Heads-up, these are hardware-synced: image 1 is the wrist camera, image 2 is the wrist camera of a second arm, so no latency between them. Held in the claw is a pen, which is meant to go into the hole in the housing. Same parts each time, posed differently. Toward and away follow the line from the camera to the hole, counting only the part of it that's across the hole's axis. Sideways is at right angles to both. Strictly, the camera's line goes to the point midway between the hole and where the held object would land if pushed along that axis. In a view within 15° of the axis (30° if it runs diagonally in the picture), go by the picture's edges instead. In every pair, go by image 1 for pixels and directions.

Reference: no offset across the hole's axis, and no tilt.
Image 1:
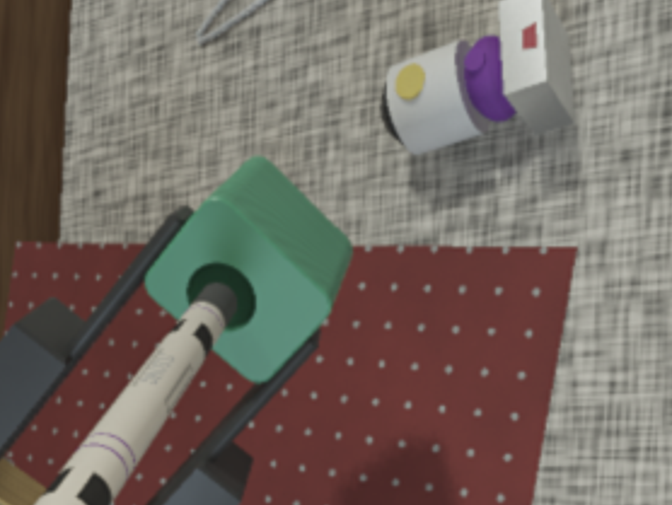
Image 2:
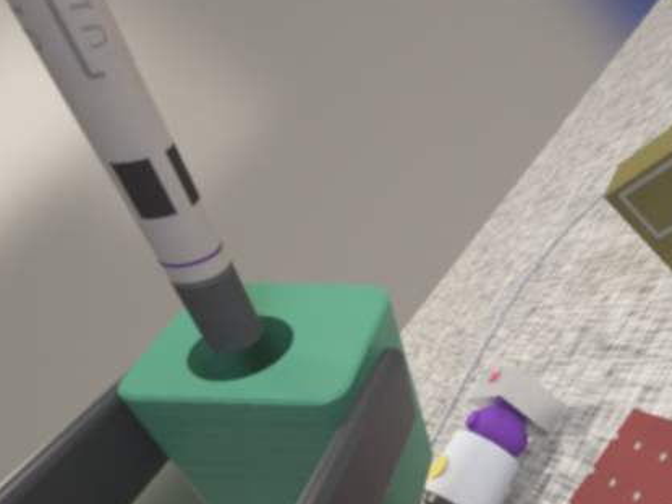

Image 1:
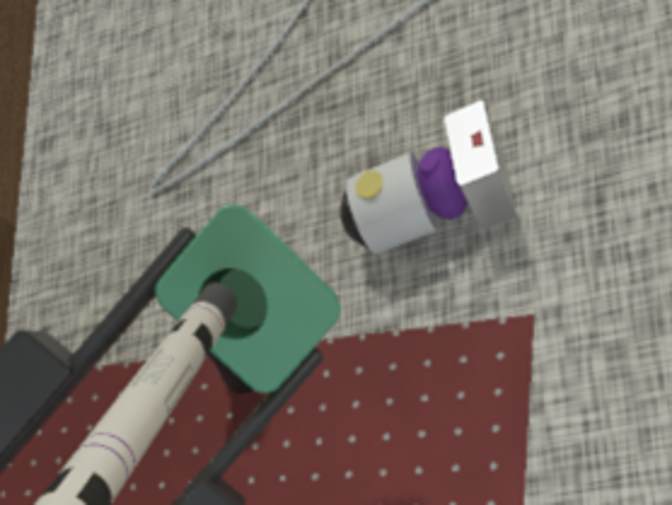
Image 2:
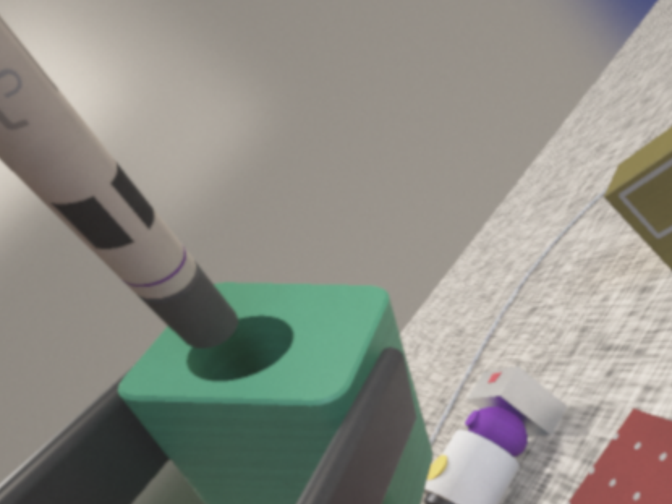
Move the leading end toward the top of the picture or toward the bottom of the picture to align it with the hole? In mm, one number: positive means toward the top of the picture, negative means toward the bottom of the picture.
-1.2
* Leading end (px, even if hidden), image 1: [220, 300]
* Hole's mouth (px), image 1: [232, 304]
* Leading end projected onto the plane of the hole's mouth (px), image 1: [222, 299]

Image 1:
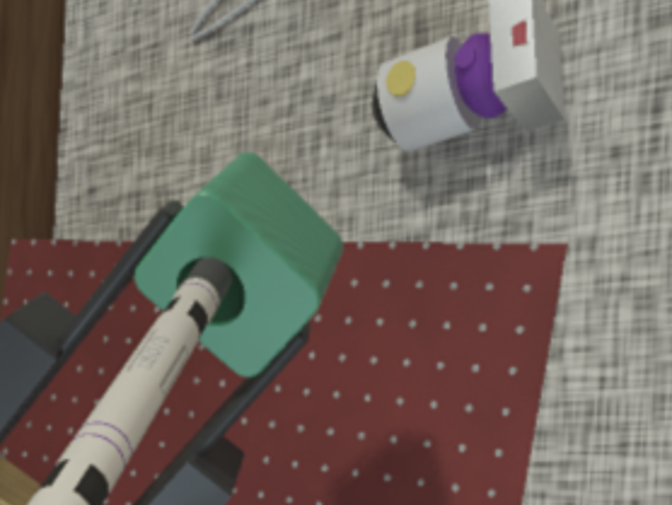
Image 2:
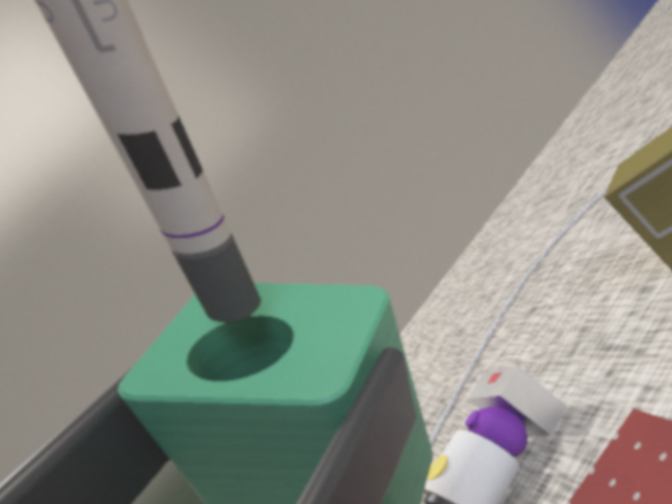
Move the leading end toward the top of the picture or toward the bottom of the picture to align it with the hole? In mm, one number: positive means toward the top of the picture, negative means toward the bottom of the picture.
-5.3
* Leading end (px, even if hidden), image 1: [213, 274]
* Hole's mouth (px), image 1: [210, 292]
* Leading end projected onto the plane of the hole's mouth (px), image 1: [217, 270]

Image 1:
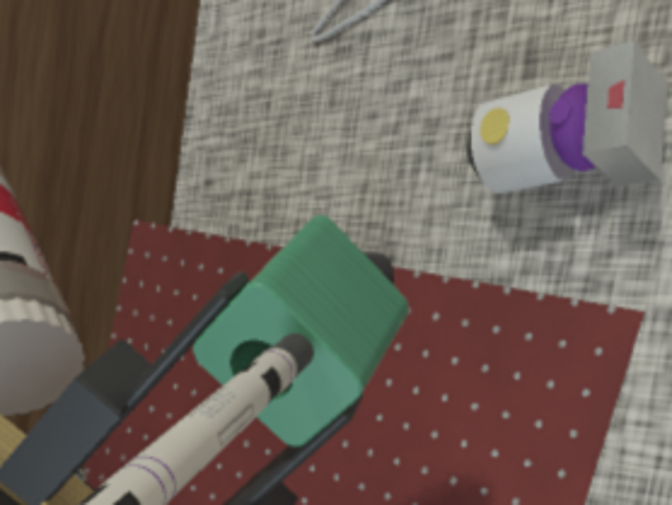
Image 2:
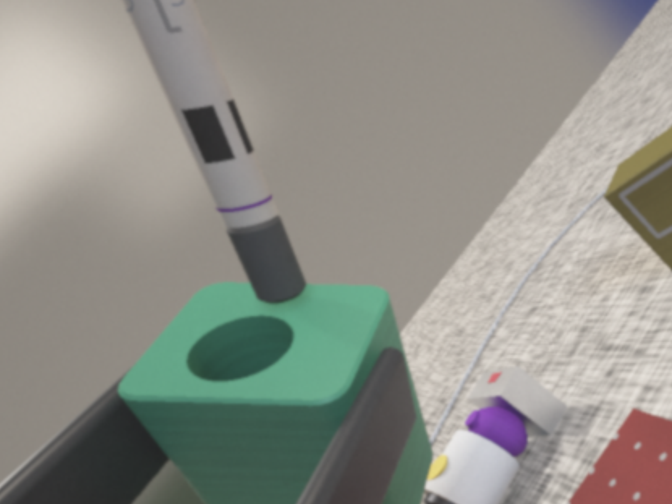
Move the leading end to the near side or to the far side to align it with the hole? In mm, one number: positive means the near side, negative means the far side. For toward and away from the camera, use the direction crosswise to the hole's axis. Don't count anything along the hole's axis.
-12.3
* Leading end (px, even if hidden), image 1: [297, 349]
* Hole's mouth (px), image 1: [261, 370]
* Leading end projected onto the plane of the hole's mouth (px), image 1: [299, 347]
